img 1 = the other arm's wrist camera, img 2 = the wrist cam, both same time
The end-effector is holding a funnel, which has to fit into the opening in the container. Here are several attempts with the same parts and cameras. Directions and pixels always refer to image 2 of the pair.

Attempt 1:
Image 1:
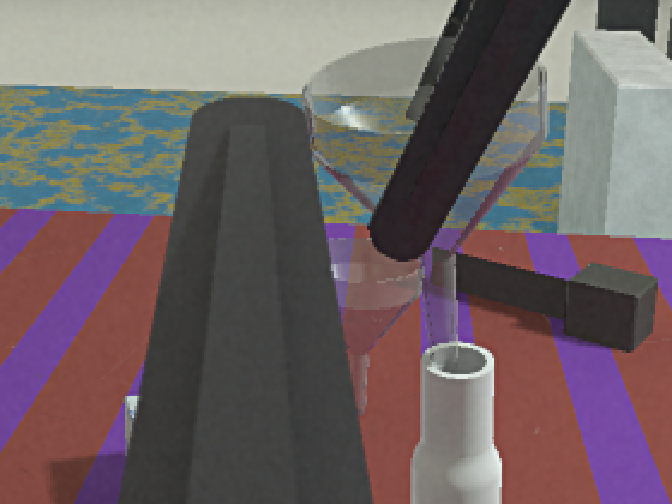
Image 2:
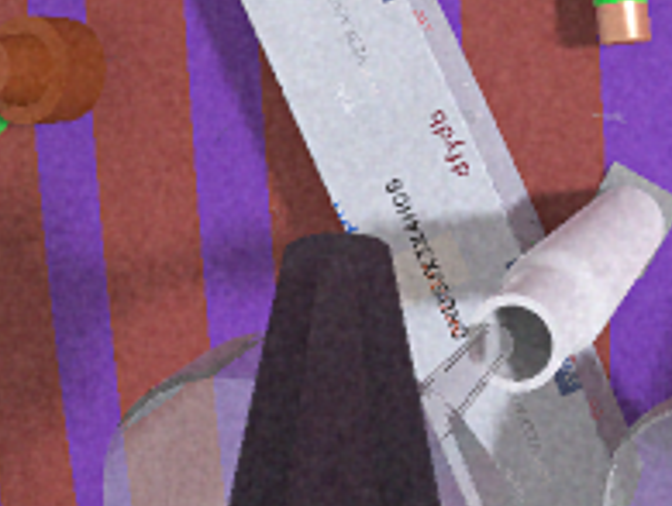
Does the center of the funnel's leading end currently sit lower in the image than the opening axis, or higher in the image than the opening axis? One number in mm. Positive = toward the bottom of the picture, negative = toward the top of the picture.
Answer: 0.0

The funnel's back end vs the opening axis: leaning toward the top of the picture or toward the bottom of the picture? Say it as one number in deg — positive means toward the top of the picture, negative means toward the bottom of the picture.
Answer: -7

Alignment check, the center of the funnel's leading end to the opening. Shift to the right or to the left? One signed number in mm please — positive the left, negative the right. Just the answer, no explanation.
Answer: -2.8
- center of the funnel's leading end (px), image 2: x=494, y=342
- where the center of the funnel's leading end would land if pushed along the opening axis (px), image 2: x=495, y=341
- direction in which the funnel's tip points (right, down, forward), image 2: [0.47, -0.36, 0.81]
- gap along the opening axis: 0.6 mm

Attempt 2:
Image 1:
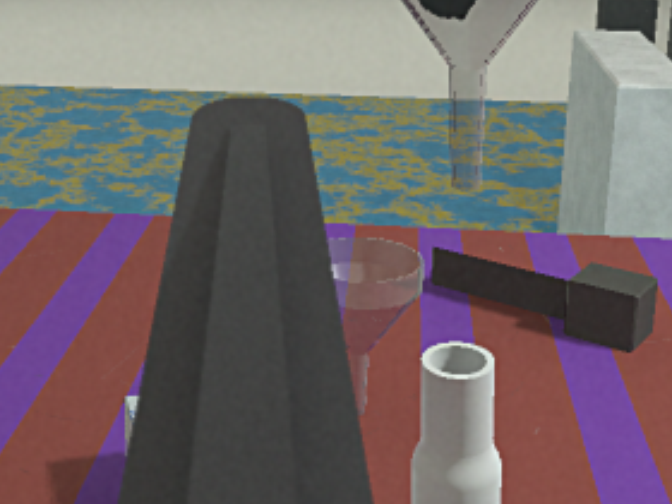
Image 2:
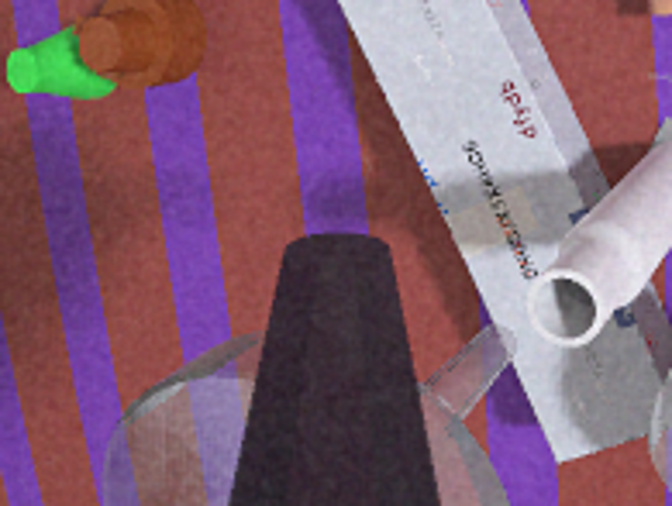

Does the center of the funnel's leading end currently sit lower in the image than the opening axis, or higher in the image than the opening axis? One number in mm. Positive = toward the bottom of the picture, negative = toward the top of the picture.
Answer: -7.9

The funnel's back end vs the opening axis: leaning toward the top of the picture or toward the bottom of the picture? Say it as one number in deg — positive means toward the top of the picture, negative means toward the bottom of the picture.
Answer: 0

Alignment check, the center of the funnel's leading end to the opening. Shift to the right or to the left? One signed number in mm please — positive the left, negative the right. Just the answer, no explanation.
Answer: 0.1
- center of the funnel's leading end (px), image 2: x=498, y=342
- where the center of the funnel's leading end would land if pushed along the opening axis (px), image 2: x=569, y=267
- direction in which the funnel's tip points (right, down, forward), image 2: [0.48, -0.36, 0.80]
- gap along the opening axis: 35.5 mm

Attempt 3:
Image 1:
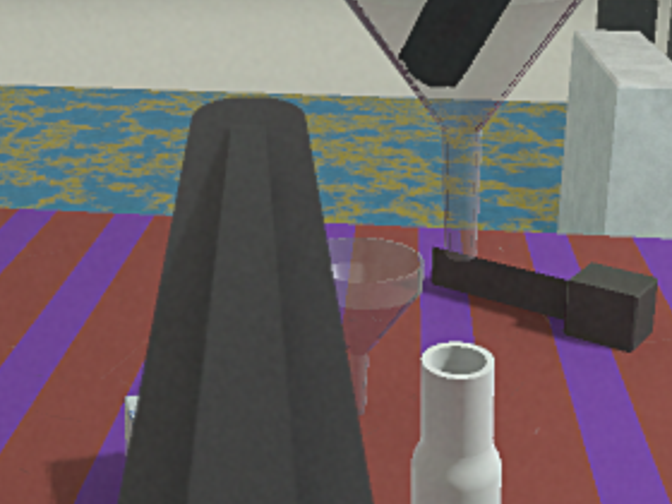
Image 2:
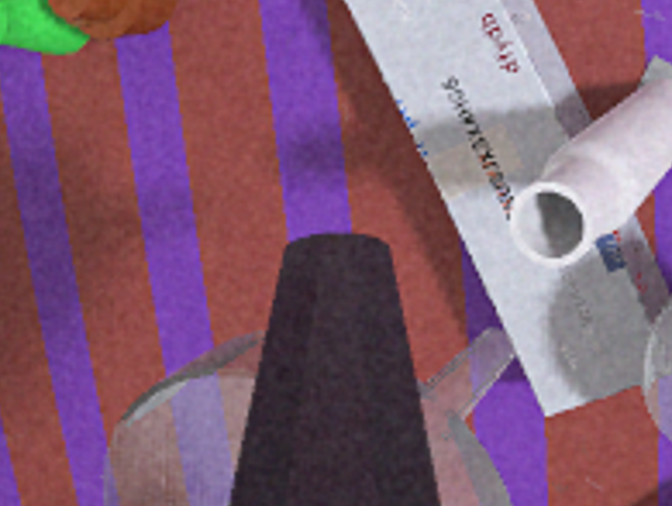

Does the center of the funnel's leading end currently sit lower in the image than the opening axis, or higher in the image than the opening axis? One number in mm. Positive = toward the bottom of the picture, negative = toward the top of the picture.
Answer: 10.3

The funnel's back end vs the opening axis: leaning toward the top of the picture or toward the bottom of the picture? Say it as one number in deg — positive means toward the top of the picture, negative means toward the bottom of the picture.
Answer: 1

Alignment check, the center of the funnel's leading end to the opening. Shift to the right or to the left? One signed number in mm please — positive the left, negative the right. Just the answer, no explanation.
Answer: 1.3
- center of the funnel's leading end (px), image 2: x=496, y=346
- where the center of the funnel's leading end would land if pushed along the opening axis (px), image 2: x=553, y=283
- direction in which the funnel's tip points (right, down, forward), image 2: [0.47, -0.35, 0.81]
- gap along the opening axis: 28.7 mm
